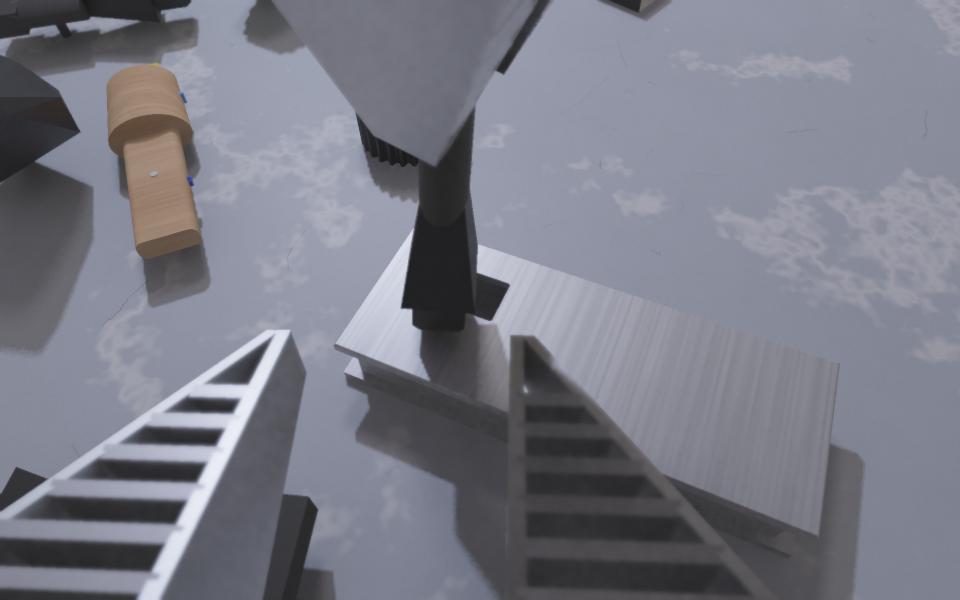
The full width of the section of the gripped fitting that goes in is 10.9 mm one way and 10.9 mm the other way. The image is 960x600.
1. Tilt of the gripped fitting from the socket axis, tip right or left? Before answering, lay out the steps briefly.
Tip at [439, 315]
30 mm back along its center line: [443, 204]
If it were straight, that would be at [429, 220]
The difference has a component of 15.4 px right
At about 5.6 px/mm, that's 15.4 / 5.6 = 2.8 mm
Its upper end leans asin(2.8 / 30) = 5° that way, so its tip points left
Answer: Left
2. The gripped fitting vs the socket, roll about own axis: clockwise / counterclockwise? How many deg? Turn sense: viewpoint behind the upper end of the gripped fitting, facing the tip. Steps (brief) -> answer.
Across its tip, its midline runs from [419, 314] to [460, 317]
Matched to the socket, that would run from [421, 308] to [458, 322]
So it's rolled about 22° counterclockwise
Answer: 22° counterclockwise
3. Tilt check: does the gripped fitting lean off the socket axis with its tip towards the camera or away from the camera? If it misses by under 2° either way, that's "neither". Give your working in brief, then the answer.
Tip at [439, 315]
30 mm back along its center line: [443, 204]
If it were straight, that would be at [429, 220]
The difference has a component of 16.7 px away from the camera
At about 4.08 px/mm, that's 16.7 / 4.08 = 4.1 mm
Its upper end leans asin(4.1 / 30) = 8° that way, so its tip points towards the camera
Answer: Towards
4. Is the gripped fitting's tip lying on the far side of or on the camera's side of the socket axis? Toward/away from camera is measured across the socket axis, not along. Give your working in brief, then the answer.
Tip at [439, 315], socket at [478, 294]
Gap along the axis ≈ 1.1 mm
Pushed straight in, it lands at [440, 318]
Its miss has a component of 21.5 px towards the camera
Scale that way ≈ 3.71 px/mm
Offset = 21.5 / 3.71 = 5.8 mm
Answer: Camera's side
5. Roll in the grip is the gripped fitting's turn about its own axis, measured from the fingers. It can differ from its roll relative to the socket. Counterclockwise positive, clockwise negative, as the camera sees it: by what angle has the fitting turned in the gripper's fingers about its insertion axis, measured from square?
22°
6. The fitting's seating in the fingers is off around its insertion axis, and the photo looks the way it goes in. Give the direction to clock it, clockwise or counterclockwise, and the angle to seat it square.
clockwise, 22°
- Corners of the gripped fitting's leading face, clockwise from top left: [421, 299], [461, 302], [459, 332], [417, 329]
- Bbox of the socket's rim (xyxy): [444, 268, 510, 322]
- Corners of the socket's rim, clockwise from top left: [465, 268], [510, 284], [491, 322], [444, 305]
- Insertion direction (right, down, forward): [0.01, 0.58, 0.81]
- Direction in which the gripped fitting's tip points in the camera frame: [-0.07, 0.69, 0.72]
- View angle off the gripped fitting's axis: 42°
